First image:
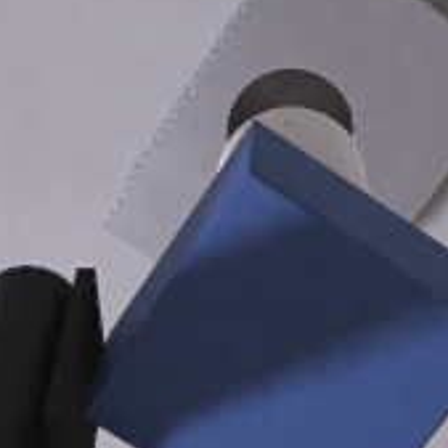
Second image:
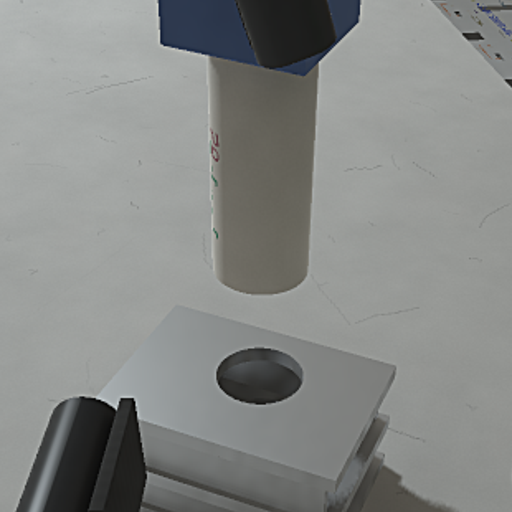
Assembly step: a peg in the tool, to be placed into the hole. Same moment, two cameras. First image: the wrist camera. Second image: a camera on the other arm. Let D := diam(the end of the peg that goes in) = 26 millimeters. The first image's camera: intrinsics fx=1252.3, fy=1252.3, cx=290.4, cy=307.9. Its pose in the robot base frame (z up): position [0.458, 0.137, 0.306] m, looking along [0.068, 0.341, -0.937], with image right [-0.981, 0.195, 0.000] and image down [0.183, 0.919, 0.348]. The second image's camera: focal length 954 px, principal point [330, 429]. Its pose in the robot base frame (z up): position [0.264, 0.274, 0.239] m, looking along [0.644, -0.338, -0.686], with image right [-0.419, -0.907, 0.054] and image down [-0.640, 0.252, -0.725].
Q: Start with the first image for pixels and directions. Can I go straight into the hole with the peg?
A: Yes. It's lined up and straight, so guide it straight in.
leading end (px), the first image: [291, 180]
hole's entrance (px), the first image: [290, 132]
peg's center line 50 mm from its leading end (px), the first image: [291, 268]
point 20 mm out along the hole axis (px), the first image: [290, 155]
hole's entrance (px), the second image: [259, 375]
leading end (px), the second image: [260, 267]
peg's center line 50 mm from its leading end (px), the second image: [262, 90]
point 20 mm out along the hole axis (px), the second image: [260, 321]
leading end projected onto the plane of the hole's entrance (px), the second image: [260, 375]
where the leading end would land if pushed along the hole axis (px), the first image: [291, 132]
